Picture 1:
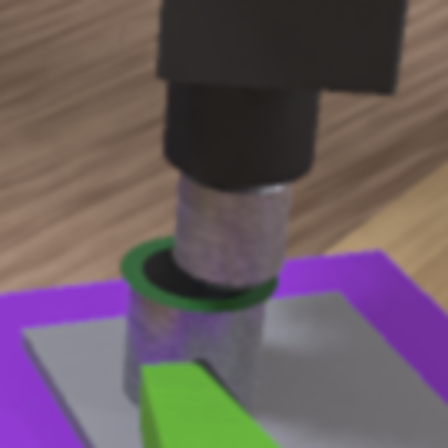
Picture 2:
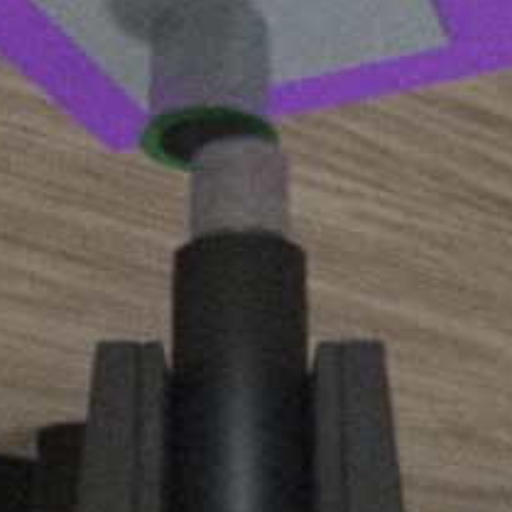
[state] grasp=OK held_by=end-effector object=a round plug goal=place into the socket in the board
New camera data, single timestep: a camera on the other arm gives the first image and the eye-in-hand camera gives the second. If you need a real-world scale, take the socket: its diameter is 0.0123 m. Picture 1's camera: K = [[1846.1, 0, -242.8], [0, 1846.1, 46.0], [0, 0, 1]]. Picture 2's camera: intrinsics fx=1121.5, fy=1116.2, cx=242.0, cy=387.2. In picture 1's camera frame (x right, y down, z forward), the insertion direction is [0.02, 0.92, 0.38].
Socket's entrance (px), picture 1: [198, 272]
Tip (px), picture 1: [226, 271]
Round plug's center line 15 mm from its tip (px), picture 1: [238, 146]
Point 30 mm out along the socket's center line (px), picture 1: [219, 20]
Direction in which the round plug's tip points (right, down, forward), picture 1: [0.02, 0.92, 0.38]
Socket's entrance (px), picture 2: [209, 142]
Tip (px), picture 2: [239, 149]
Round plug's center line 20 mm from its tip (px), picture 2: [239, 308]
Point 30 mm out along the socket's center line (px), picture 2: [207, 378]
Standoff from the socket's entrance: 0.0025 m
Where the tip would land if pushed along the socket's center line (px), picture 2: [239, 131]
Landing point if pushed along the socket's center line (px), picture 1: [225, 291]

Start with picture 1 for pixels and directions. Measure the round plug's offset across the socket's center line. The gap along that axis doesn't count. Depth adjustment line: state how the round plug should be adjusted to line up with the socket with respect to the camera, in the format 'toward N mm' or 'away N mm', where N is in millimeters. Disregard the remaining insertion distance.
away 3.5 mm

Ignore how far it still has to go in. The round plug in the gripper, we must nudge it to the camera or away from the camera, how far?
Away from the camera, 3.5 mm.

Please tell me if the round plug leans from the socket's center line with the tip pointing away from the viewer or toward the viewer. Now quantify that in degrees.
0.0 deg

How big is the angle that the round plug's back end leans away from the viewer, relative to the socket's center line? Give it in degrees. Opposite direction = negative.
0.0

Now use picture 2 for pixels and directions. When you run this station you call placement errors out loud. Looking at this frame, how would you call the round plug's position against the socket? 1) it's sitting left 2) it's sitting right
2

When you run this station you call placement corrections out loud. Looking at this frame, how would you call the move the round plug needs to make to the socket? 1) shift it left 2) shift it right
1
